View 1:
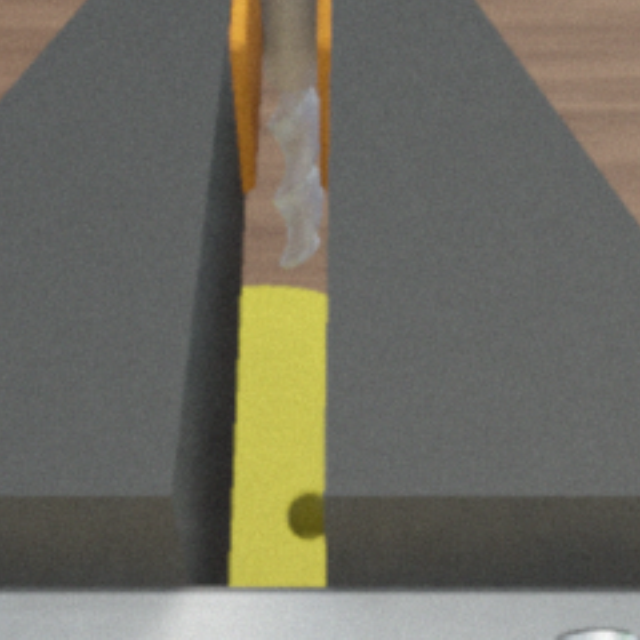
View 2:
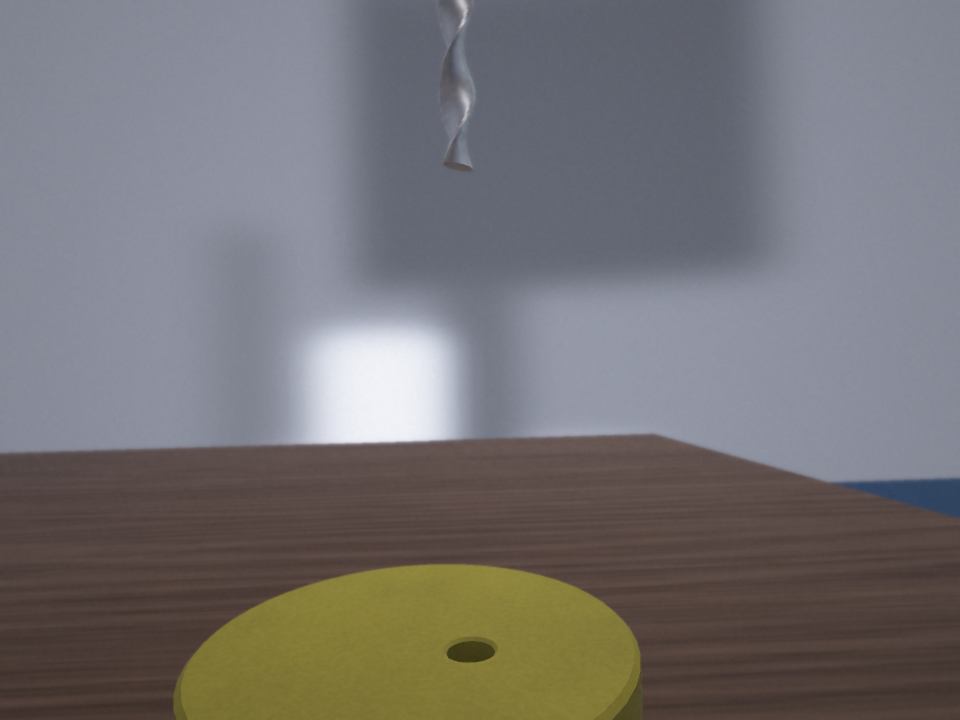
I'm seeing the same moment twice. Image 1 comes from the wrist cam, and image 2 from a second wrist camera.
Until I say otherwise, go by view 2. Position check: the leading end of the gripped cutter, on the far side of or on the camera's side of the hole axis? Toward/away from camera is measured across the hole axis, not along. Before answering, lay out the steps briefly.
View 2: leading end at (458, 166), hole at (470, 648)
View 1: leading end at (299, 252), hole at (309, 515)
Let g be the gap along the axis, d the offset away from view 2's camera, and s the offset to the right in view 2
s ≈ 0.0 mm
In view 2 it looks 59.4 mm out along the axis: 0.91 g + 0.42 d = 59.4
In view 1 it looks 25.5 mm out along the axis: 0.35 g + 0.93 d - 0.06 s = 25.5
Solving: g = 63.7 mm, d = 3.5 mm
Answer: far side
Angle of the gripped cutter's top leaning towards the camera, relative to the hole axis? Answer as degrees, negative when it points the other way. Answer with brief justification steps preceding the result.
Leading end at (458, 166)
20 mm back along its center line: (455, 25)
If it were straight, that would be at (454, 25)
The difference has a component of 0.4 px towards the camera
At about 4.51 px/mm, that's 0.4 / 4.51 = 0.1 mm
Its top leans asin(0.1 / 20) = 0° that way
Answer: 0
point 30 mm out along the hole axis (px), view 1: (305, 420)
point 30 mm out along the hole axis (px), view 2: (464, 415)
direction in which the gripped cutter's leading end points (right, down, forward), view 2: [0.02, 1.00, -0.03]
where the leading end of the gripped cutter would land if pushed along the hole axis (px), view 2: (470, 637)
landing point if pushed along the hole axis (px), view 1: (309, 491)
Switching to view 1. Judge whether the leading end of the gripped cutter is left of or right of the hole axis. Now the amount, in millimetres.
0.2 mm right
